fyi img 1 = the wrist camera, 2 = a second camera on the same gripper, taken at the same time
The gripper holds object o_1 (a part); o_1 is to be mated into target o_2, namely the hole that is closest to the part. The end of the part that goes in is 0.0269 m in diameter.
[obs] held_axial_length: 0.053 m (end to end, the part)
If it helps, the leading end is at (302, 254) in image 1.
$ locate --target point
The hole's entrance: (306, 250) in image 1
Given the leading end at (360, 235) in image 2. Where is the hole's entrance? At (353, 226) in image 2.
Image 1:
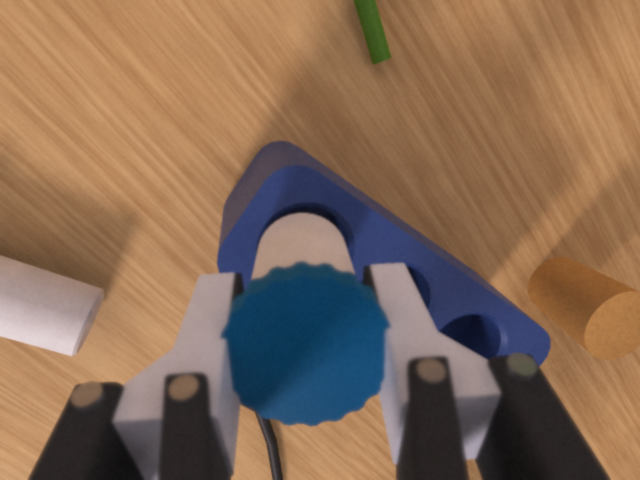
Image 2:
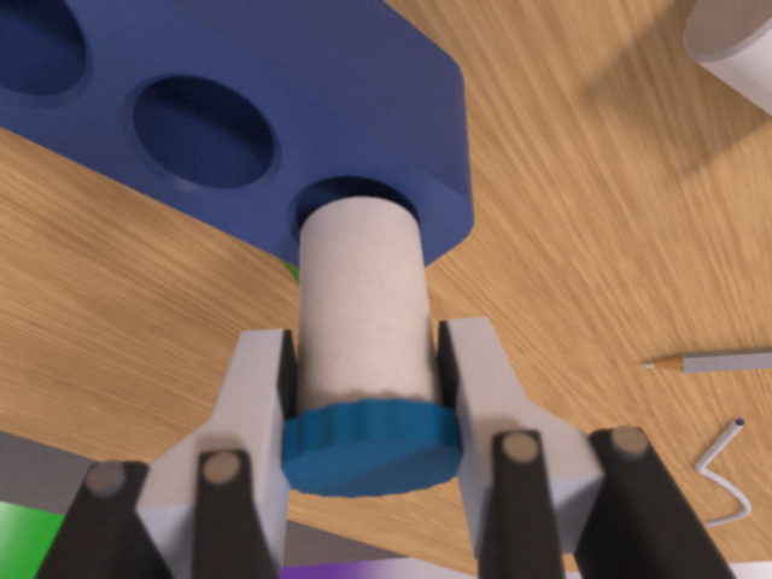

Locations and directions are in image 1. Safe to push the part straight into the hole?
Not yet. Swing the part's back end 6° right and 3° away from the camera, pivoting on its leading end. Move the part 2 mm right. Then slide it straight in.
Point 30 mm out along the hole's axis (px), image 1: (323, 294)
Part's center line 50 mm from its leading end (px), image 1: (307, 346)
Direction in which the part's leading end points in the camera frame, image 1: [-0.06, -0.33, 0.94]
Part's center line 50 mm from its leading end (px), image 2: (372, 454)
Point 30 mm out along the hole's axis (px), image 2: (342, 338)
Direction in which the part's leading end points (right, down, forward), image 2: [-0.07, -0.82, 0.57]
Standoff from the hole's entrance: 3 mm
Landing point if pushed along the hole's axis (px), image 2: (360, 226)
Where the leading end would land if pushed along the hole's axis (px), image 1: (301, 251)

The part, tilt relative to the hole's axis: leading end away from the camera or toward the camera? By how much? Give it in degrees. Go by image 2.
0°
